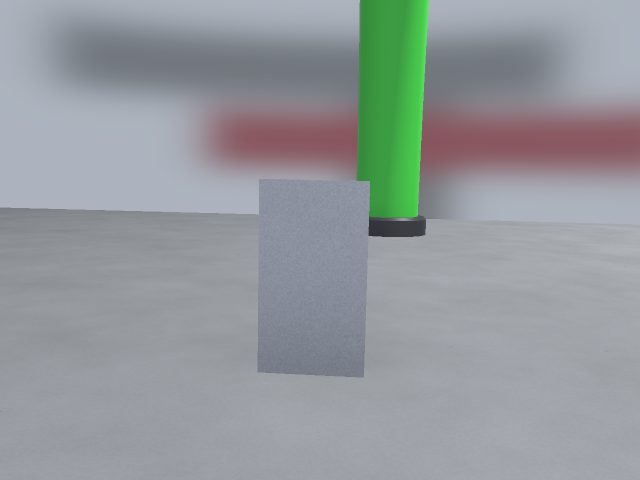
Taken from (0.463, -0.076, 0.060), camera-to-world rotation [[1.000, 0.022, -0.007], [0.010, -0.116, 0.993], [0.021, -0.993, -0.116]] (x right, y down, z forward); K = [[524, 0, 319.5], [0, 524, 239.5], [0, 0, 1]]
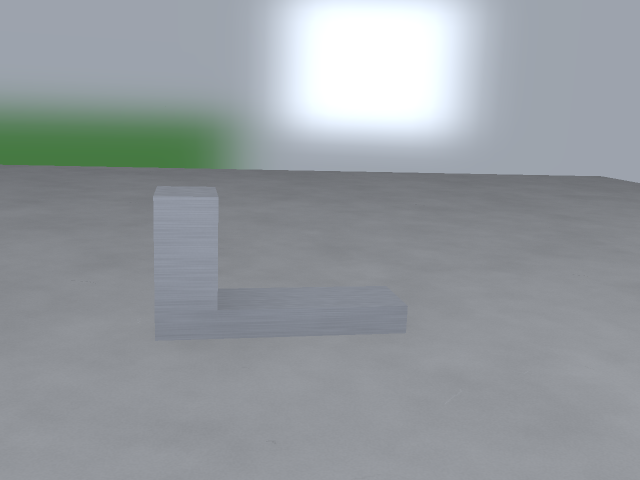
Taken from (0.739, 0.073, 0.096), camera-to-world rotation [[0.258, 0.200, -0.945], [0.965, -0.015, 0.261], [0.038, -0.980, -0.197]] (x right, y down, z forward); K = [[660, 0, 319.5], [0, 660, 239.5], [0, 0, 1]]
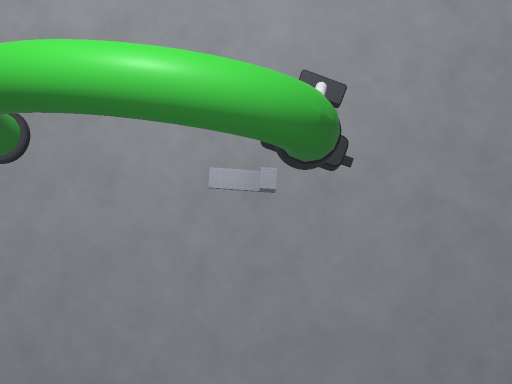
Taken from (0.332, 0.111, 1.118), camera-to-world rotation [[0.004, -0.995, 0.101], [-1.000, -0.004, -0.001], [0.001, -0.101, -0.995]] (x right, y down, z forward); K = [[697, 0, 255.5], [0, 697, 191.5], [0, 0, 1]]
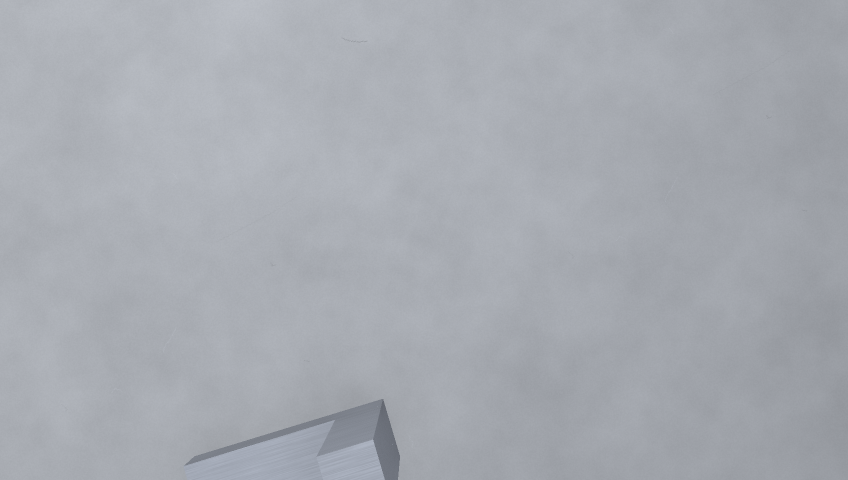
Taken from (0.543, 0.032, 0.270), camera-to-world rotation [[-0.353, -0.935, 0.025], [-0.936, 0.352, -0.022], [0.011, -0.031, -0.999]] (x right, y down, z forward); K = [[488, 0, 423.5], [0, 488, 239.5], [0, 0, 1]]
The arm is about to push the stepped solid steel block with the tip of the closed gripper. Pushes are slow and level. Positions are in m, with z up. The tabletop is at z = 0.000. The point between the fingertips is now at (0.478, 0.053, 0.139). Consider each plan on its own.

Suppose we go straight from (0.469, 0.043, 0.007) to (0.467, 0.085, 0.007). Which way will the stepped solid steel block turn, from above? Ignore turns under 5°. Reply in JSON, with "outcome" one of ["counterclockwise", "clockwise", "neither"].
{"outcome": "neither"}

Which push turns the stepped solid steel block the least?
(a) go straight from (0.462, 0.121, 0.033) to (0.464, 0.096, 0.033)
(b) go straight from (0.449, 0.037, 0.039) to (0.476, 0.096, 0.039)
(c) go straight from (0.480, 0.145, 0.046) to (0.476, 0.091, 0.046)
(a)

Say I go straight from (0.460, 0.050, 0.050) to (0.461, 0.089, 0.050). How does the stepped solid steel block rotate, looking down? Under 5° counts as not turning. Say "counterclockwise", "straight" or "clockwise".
straight

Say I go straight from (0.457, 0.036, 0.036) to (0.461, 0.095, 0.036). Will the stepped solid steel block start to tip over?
No

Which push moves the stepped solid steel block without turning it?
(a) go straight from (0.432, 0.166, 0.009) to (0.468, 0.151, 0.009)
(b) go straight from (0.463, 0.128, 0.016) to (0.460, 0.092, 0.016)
(b)
